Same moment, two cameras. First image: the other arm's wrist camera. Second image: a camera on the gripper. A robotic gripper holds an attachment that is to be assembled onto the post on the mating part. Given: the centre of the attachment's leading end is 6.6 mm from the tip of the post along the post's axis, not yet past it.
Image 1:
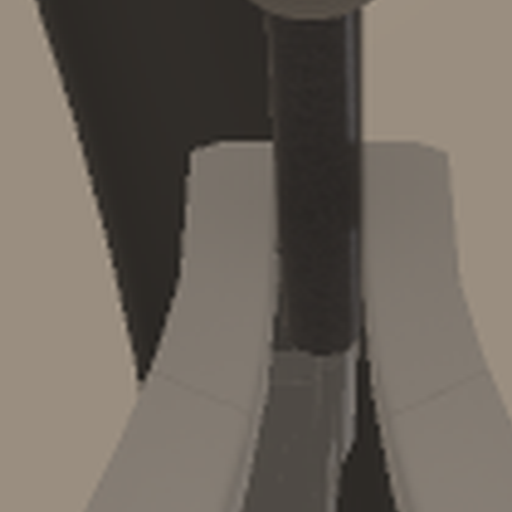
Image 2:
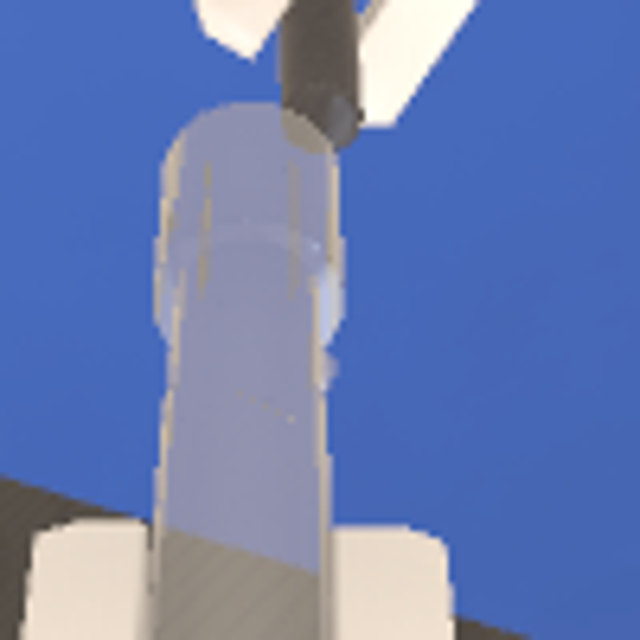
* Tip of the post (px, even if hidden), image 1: [322, 325]
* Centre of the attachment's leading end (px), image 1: [281, 316]
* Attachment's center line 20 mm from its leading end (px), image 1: [282, 422]
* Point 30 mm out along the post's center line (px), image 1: [327, 477]
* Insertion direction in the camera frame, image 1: [-0.03, -0.70, -0.72]
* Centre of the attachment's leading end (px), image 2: [251, 177]
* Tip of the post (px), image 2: [322, 122]
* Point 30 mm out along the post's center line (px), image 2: [329, 309]
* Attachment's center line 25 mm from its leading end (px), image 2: [247, 330]
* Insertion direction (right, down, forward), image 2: [0.03, -0.52, 0.85]
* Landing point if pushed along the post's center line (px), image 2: [251, 139]
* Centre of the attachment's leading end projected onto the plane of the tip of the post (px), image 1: [279, 279]
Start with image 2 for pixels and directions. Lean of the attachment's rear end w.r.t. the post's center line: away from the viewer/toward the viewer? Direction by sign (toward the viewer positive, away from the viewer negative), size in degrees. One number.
2
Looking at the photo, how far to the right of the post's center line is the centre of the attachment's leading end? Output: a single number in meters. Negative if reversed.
-0.0064
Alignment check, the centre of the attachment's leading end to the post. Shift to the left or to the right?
Right
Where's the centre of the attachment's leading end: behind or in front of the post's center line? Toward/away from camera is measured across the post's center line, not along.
Behind
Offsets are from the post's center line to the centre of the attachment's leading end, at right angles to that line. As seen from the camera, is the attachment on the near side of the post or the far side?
far
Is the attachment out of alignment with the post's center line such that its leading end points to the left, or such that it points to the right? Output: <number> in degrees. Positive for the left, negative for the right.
0
